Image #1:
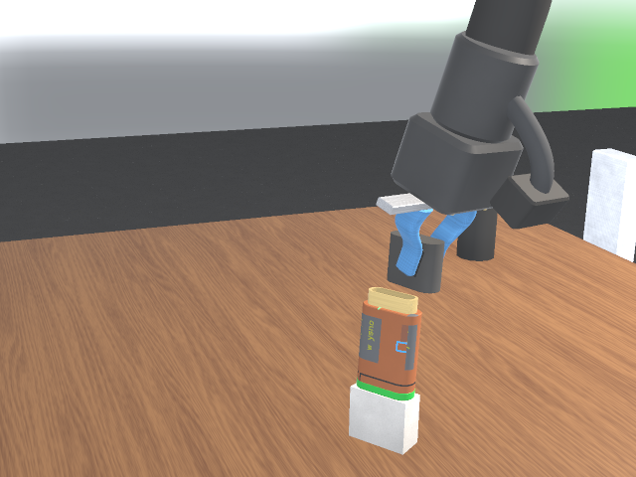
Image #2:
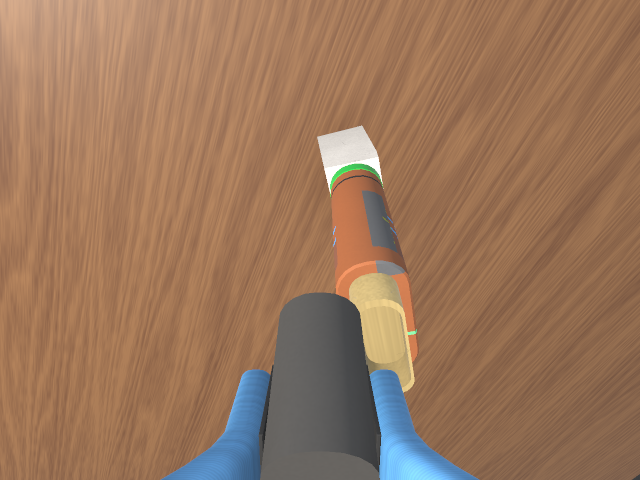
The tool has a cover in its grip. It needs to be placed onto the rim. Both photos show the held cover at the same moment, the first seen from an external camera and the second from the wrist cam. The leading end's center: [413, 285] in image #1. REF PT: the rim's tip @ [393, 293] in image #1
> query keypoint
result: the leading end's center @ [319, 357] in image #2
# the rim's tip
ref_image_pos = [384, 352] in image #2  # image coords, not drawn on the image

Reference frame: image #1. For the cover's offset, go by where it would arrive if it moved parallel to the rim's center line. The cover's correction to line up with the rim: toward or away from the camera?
Toward
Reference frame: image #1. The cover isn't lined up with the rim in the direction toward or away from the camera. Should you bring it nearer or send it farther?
Nearer
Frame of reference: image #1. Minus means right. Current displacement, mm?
-13 mm
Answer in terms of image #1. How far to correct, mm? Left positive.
13 mm
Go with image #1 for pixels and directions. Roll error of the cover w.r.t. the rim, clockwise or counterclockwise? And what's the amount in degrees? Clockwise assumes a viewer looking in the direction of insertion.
clockwise, 12.9°
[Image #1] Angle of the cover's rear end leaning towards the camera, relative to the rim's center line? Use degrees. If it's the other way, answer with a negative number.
0.0
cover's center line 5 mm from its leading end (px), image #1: [413, 278]
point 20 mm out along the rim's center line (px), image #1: [395, 265]
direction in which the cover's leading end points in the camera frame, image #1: [-0.06, 0.97, 0.24]
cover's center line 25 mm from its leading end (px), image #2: [319, 461]
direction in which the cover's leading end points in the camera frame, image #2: [0.00, -0.56, 0.83]
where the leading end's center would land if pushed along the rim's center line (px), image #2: [319, 344]
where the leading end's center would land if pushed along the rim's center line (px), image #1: [412, 290]
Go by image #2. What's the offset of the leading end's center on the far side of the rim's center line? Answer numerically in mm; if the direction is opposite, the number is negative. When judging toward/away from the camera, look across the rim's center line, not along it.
-5
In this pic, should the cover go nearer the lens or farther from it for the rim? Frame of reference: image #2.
Farther
